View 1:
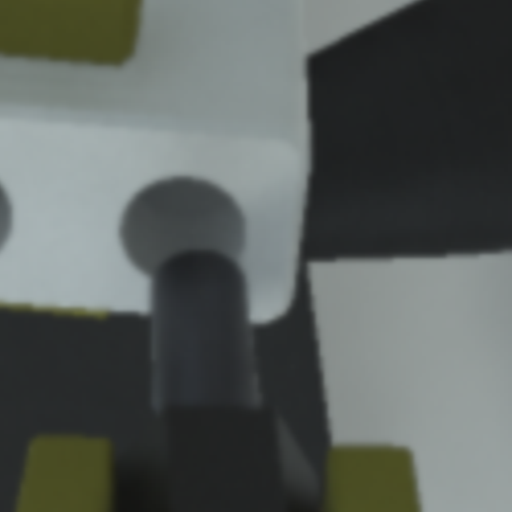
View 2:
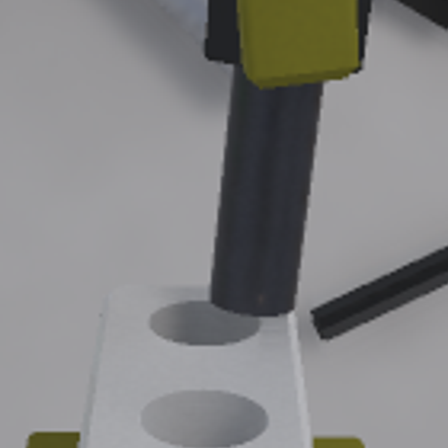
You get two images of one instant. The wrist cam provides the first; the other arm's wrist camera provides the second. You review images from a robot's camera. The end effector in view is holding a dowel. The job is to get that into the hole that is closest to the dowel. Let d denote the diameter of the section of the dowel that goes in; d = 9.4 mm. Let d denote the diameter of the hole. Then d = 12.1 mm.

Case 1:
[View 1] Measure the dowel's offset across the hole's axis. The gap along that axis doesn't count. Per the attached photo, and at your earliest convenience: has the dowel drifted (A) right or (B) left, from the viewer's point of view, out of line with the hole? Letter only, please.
A

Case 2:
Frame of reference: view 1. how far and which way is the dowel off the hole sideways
1.8 mm right

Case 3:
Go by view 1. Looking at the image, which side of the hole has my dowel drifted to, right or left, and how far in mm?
Right, 1.8 mm

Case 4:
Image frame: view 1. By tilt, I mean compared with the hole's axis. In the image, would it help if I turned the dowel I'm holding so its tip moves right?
Yes

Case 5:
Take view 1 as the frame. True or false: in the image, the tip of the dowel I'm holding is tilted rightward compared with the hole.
False

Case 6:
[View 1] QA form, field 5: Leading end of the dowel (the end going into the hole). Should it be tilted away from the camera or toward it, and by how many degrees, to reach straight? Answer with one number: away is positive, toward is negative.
4.8°

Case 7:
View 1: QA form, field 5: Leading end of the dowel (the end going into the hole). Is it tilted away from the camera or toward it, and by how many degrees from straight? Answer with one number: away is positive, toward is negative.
-4.8°

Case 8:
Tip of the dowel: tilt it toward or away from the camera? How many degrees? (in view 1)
Away, 4.8°

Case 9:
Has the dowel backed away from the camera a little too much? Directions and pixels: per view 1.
Yes

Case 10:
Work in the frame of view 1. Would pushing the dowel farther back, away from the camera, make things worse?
Yes
